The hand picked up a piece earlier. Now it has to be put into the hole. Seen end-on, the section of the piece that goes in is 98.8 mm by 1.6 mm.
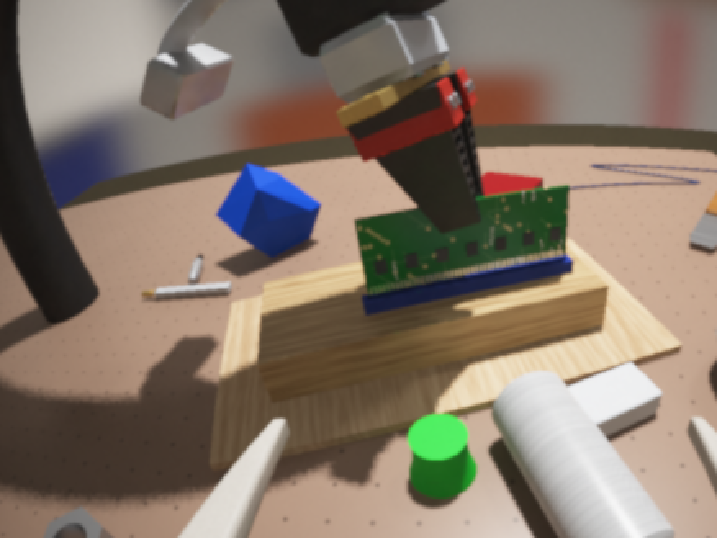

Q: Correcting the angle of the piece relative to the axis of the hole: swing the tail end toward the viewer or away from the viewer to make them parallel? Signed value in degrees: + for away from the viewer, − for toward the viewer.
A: 0
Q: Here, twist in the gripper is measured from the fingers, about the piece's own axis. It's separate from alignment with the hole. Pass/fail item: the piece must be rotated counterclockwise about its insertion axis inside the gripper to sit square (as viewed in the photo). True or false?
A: False
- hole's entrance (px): x=471, y=276
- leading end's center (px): x=471, y=273
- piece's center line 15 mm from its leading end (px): x=469, y=244
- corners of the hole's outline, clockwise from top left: x=370, y=295, x=561, y=257, x=564, y=259, x=371, y=298
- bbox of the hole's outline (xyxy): [370, 257, 564, 298]
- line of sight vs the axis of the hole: 59°
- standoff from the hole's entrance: 1.5 mm
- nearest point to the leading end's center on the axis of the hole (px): x=471, y=273
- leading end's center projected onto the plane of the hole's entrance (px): x=471, y=275
